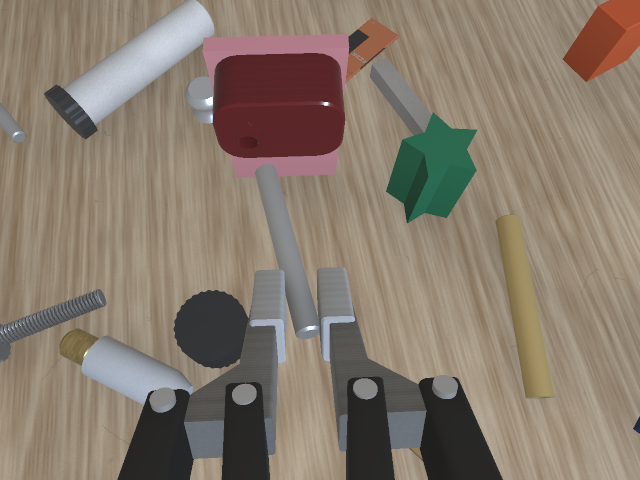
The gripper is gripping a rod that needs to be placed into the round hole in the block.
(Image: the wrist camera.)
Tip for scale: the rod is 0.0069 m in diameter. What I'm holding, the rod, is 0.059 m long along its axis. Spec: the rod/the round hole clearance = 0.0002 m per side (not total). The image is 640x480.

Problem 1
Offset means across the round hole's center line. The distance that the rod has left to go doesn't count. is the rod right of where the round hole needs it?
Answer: yes
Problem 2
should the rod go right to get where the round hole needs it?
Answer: no
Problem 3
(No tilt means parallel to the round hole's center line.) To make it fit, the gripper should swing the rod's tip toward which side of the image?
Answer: Right
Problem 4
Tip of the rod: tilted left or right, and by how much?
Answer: Left by 10.4°
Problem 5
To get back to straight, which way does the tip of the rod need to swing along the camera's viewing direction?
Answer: Toward the camera
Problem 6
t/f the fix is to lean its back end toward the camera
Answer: false
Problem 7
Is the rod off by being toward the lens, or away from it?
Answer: Toward the lens, 8 mm.
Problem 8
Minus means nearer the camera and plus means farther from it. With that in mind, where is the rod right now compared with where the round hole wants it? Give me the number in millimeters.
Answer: -8 mm
